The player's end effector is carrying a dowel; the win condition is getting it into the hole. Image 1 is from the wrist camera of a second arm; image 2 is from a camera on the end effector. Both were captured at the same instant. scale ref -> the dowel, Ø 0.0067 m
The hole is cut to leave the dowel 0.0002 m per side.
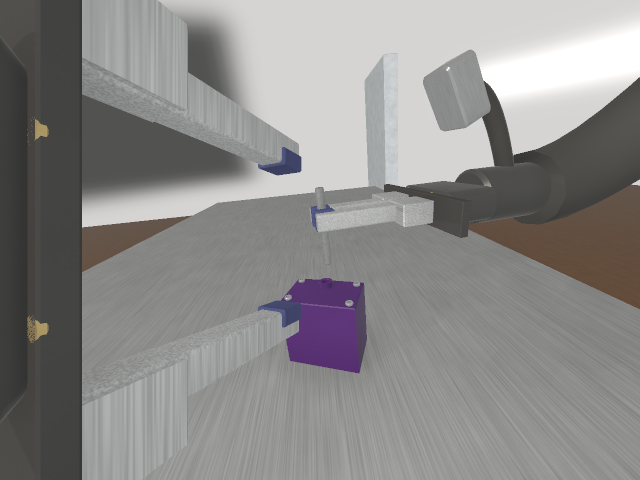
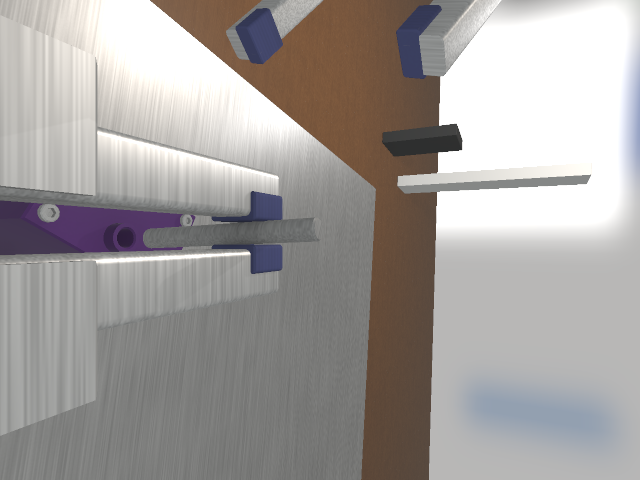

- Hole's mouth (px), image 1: [325, 280]
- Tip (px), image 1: [327, 263]
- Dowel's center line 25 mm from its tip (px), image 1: [324, 236]
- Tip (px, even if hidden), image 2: [149, 238]
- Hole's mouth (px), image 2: [126, 238]
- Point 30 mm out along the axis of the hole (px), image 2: [188, 237]
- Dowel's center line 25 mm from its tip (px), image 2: [207, 235]
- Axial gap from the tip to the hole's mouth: 15.7 mm
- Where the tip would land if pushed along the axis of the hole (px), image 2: [118, 238]
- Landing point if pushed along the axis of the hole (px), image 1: [329, 280]
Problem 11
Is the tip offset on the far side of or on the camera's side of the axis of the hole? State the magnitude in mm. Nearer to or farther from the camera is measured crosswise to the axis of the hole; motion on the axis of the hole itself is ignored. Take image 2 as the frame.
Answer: 3.4 mm to the camera's side
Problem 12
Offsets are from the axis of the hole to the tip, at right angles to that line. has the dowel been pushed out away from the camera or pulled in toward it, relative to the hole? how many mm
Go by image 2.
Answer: pulled in toward the camera, 3.4 mm
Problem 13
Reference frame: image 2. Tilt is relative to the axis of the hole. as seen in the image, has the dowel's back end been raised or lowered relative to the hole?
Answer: it's been raised.
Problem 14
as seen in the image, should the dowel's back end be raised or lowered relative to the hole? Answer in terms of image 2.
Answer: it should be lowered.
